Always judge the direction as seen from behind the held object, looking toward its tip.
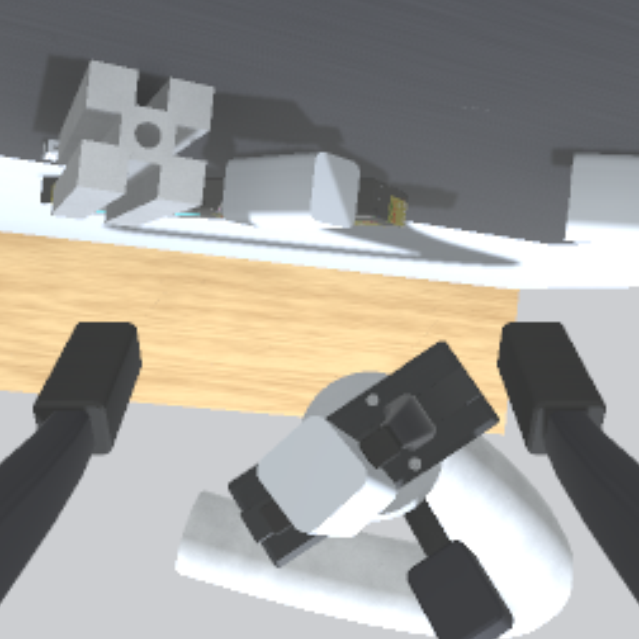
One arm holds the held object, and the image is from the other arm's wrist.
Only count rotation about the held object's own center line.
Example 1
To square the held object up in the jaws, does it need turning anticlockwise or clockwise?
anticlockwise
